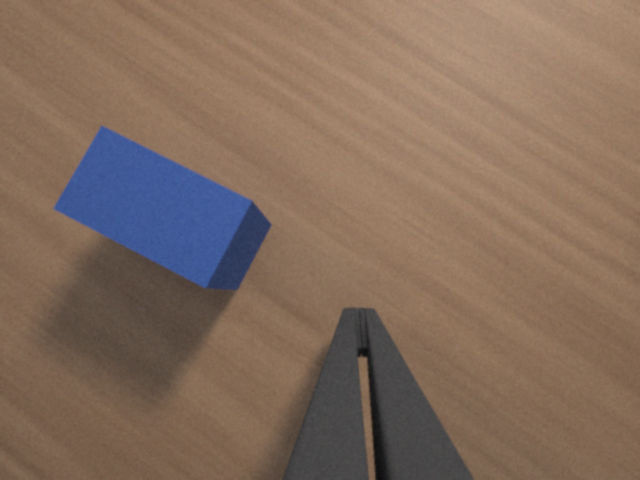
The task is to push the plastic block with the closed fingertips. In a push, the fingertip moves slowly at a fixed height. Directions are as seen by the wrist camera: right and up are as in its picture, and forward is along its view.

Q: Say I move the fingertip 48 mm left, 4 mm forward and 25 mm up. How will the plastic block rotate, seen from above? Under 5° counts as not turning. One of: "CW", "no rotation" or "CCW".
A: no rotation

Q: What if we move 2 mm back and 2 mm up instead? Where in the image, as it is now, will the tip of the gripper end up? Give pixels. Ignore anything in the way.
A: (359, 308)

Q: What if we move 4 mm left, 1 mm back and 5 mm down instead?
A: (345, 325)

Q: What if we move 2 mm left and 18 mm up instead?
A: (353, 259)

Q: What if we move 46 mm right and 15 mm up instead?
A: (493, 269)
